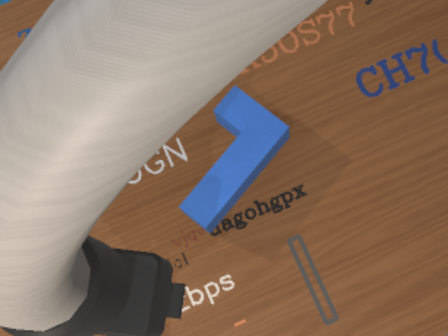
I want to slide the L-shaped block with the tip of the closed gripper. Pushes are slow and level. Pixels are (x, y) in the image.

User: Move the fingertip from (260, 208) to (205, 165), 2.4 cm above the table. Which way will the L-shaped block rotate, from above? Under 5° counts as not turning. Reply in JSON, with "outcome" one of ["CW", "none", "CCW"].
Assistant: {"outcome": "CW"}
